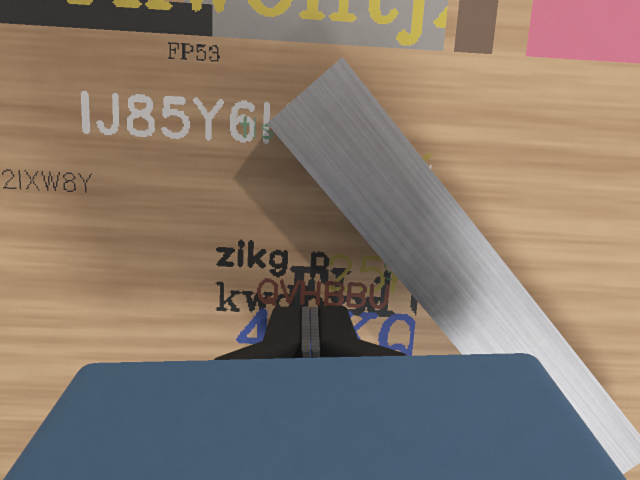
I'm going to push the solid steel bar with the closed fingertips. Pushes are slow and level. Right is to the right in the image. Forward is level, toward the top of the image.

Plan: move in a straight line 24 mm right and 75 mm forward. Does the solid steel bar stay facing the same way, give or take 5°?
No.

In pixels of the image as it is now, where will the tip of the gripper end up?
(391, 97)

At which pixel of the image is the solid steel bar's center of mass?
(466, 290)
